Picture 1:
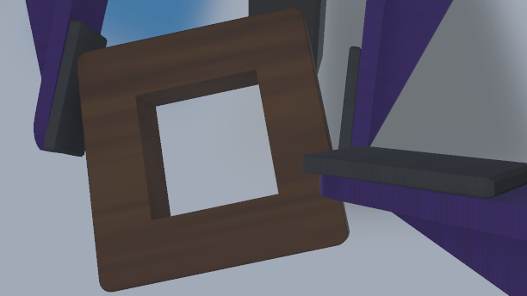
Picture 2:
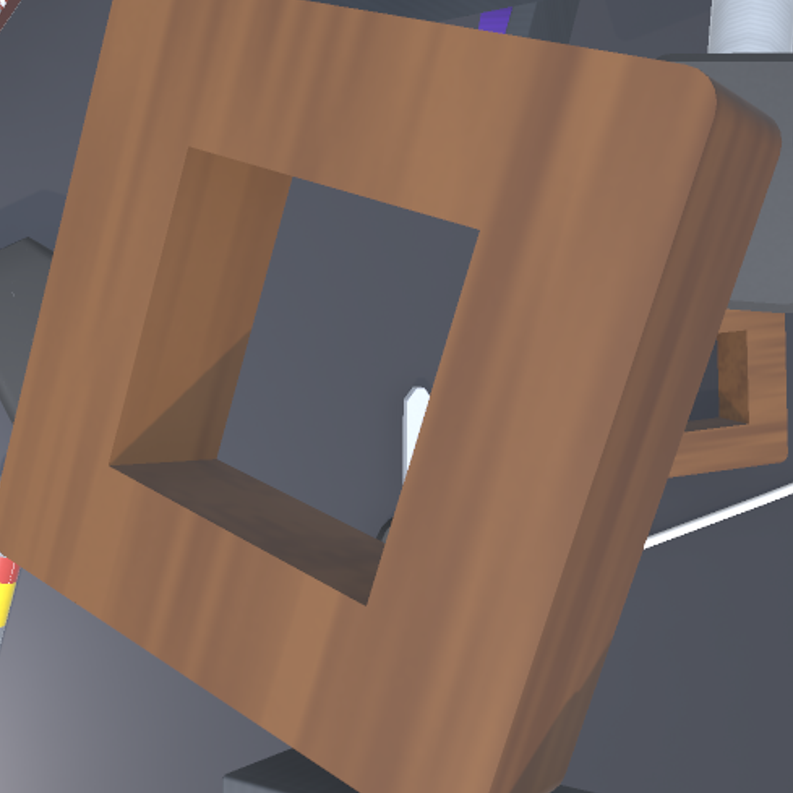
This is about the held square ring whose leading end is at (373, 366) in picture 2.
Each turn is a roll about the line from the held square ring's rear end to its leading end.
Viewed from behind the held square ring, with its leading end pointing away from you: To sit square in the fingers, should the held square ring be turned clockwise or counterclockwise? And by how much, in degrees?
Counterclockwise, 18.2°
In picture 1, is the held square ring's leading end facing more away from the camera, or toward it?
Toward
